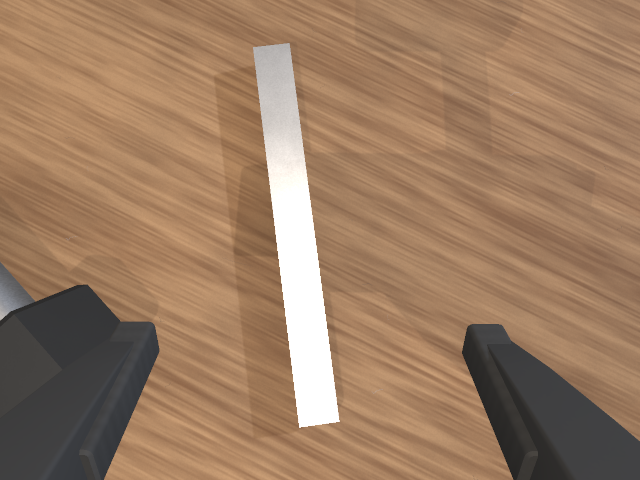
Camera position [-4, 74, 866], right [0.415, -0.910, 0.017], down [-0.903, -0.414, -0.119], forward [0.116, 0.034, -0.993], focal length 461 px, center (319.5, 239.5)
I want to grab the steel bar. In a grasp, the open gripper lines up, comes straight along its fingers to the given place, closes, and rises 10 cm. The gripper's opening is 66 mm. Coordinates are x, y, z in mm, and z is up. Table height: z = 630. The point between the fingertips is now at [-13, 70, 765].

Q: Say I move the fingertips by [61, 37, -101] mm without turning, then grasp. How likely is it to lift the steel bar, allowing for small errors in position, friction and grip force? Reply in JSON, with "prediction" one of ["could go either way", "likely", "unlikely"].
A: {"prediction": "unlikely"}

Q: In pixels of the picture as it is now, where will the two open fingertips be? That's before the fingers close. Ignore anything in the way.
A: [221, 157] and [367, 159]

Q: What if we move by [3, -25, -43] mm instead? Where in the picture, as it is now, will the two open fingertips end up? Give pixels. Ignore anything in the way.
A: [283, 348] and [497, 349]
